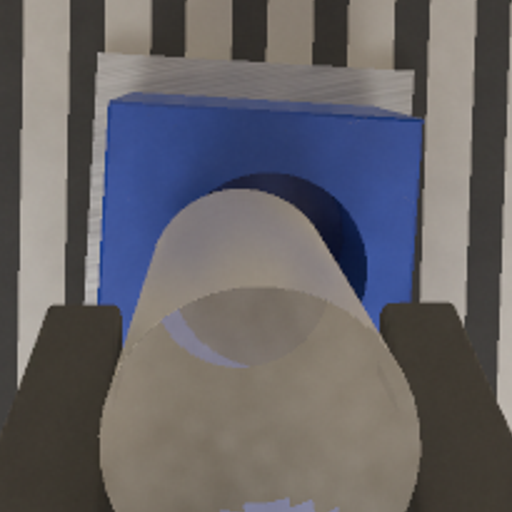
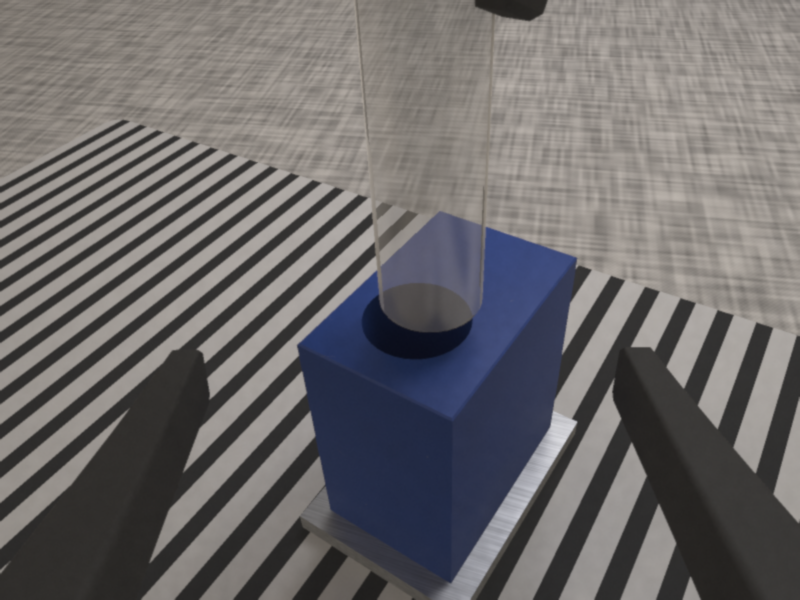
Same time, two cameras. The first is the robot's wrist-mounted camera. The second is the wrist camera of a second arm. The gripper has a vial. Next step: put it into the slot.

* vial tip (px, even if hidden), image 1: [240, 277]
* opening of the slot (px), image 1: [268, 270]
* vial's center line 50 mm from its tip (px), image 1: [247, 341]
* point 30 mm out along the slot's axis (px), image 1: [277, 302]
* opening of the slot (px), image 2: [416, 318]
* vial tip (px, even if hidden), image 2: [430, 299]
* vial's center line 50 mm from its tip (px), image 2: [426, 82]
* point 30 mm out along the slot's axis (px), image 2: [412, 210]
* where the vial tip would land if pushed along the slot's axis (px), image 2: [431, 324]
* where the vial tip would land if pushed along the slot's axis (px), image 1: [239, 270]

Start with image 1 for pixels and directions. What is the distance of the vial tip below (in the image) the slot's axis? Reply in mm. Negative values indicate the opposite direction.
0.0
